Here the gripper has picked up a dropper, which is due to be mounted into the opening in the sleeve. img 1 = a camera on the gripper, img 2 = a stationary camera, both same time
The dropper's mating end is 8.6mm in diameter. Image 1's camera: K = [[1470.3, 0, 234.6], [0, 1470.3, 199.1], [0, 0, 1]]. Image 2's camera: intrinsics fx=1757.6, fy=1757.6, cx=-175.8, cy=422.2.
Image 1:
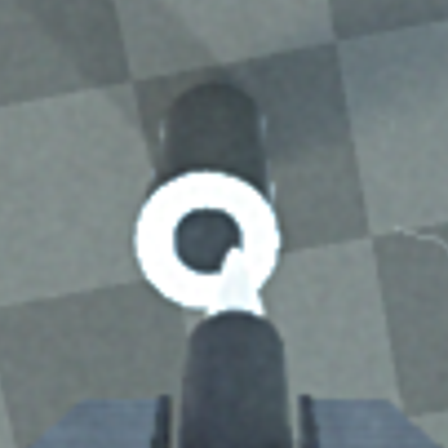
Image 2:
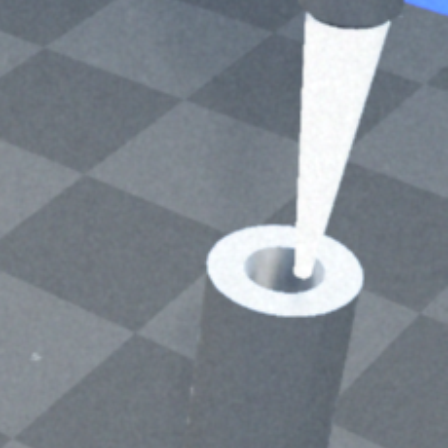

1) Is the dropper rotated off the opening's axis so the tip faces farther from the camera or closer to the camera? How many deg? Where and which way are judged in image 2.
0°

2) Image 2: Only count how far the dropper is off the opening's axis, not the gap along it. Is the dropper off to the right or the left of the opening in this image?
The right

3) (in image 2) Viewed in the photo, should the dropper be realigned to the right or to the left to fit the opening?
Left

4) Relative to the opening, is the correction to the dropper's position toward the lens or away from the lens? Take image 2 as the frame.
Away from the lens

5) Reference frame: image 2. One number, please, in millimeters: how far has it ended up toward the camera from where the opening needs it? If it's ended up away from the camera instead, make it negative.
+3 mm
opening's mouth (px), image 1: (207, 241)
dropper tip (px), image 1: (235, 255)
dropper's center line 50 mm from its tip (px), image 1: (235, 413)
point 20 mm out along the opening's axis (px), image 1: (204, 291)
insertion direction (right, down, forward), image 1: [0.00, -0.27, 0.96]
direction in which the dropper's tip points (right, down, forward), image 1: [0.00, -0.27, 0.96]
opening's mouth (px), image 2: (284, 269)
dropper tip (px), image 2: (302, 272)
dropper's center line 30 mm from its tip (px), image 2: (342, 44)
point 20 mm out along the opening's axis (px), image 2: (308, 125)
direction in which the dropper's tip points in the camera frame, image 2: [0.04, 0.75, 0.66]
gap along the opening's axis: 2 mm
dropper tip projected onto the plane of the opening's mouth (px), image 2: (300, 287)
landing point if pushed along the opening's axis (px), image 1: (235, 250)
